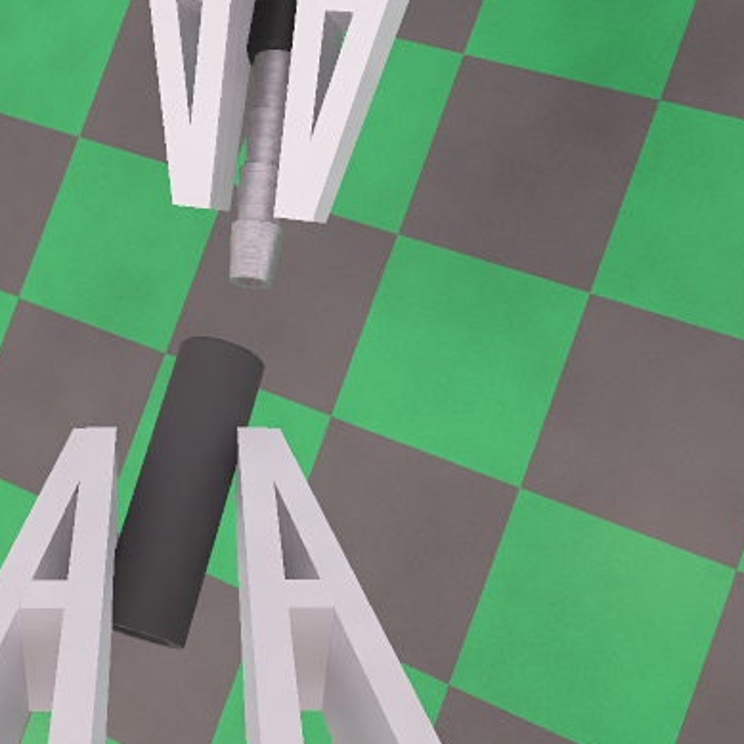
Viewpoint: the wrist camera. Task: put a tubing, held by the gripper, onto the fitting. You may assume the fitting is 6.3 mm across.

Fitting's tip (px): x=250, y=282
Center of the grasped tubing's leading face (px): x=223, y=354
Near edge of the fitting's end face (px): x=251, y=277
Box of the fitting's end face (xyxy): [229, 276, 271, 288]
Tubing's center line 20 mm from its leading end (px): x=170, y=529
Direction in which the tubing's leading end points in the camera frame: [0.28, -0.89, 0.35]
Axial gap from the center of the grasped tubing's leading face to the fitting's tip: 10 mm
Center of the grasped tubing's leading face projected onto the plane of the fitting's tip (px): x=234, y=268
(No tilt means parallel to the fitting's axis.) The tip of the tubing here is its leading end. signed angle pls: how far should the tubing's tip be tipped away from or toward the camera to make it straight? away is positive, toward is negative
-8°
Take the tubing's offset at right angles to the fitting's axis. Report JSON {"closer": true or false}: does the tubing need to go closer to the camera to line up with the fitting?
{"closer": false}
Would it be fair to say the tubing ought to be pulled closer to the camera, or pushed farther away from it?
pushed
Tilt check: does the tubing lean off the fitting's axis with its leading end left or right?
Right
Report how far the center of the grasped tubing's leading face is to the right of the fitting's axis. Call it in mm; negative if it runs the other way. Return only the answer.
-2
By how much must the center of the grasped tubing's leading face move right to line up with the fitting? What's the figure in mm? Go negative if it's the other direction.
+2
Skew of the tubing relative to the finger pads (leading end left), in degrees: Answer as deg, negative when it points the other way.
-17
